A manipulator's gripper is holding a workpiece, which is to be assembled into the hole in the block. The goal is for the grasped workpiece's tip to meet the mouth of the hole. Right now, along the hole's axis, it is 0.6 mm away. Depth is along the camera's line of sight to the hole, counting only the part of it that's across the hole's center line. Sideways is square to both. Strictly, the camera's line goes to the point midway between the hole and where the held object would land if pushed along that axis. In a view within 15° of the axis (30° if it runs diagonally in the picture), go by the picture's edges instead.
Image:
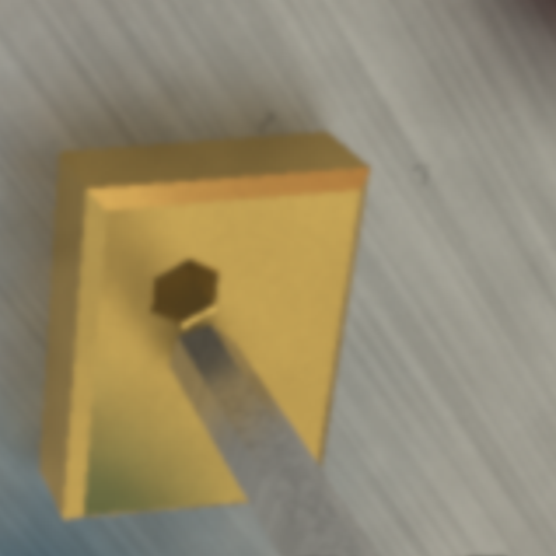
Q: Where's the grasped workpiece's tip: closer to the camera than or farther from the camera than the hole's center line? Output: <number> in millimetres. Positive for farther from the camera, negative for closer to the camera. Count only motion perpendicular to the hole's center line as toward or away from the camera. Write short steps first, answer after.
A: Tip at (200, 351), hole at (186, 293)
Gap along the axis ≈ 0.6 mm
Pushed straight in, it lands at (198, 348)
Its miss has a component of 53.0 px farther from the camera
Scale that way ≈ 7.24 px/mm
Offset = 53.0 / 7.24 = 7.3 mm
So: +7.3

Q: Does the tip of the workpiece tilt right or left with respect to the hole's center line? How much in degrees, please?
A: Right, 2°

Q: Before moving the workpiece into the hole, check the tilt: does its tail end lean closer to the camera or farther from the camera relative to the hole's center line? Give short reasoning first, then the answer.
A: If it were straight, the workpiece would be seen about 38° from end-on
It's seen about 36° from end-on
Its tail end leans 38 - 36 = 2° closer to the camera, so its tip points farther from the camera
So: Closer

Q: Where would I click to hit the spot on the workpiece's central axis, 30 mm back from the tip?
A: (301, 510)

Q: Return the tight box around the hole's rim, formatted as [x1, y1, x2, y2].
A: [153, 262, 219, 323]

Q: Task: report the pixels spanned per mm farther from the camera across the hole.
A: 7.4

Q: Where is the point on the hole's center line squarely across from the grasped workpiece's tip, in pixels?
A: (188, 295)

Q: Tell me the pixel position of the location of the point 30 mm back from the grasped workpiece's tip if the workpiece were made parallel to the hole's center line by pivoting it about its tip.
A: (316, 510)
